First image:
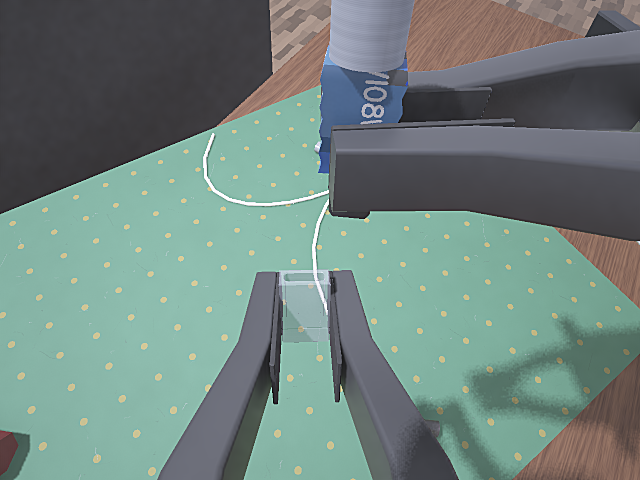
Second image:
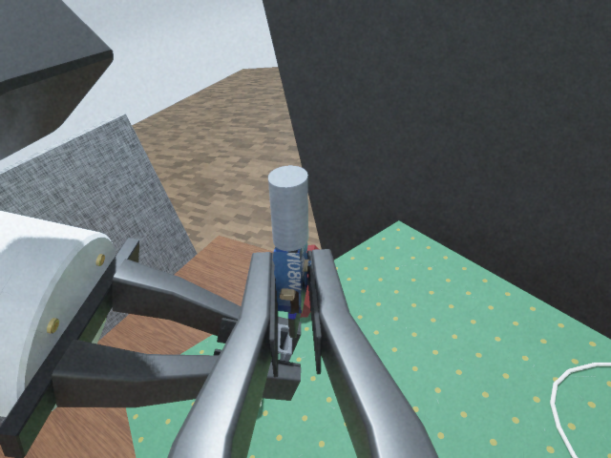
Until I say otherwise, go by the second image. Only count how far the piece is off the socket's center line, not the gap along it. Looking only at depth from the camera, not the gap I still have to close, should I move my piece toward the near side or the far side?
Toward the far side.
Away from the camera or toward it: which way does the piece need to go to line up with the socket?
away
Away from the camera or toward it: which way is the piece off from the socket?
toward
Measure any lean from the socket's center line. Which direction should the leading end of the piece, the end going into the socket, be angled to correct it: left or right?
left
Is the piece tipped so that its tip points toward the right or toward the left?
Its tip points toward the right.
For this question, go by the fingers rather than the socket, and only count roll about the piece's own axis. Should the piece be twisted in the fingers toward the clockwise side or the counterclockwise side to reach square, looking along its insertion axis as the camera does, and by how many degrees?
the counterclockwise side, 12 degrees
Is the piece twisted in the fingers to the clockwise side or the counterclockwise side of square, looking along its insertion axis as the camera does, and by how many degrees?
the clockwise side, 12 degrees
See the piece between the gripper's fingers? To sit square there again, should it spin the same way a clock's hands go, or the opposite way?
It should spin the opposite way to a clock's hands, by 12°.
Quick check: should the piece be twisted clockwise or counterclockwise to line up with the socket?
counterclockwise
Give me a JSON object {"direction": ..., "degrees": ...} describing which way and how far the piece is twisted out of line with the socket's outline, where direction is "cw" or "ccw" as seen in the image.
{"direction": "cw", "degrees": 9}
